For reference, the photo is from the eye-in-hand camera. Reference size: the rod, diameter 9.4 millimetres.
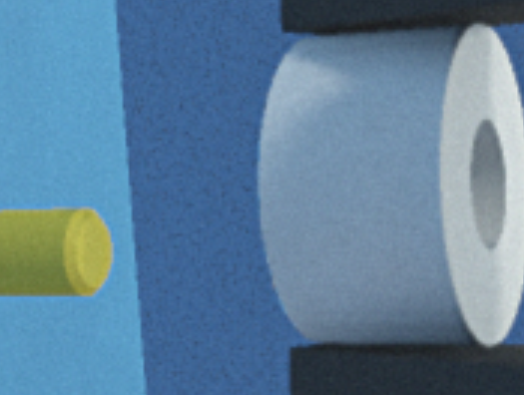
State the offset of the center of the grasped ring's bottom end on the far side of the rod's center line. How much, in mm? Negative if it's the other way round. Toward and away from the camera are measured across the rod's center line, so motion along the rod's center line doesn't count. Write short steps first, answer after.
Leading end at (319, 189), rod at (94, 252)
Gap along the axis ≈ 26.9 mm
Pushed straight on, it lands at (79, 197)
Its miss has a component of 14.5 px towards the camera
Scale that way ≈ 4.86 px/mm
Offset = 14.5 / 4.86 = 3.0 mm
=> -3.0

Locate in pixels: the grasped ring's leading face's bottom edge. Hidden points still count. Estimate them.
(323, 342)

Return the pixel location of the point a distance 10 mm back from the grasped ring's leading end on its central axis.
(418, 186)

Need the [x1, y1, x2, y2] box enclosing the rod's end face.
[76, 216, 112, 287]

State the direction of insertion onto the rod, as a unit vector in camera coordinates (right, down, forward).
[-0.90, 0.04, 0.43]

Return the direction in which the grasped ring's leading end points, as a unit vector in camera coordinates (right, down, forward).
[-0.90, 0.04, 0.43]

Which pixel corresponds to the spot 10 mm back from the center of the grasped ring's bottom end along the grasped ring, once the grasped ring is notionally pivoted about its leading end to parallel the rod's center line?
(418, 186)
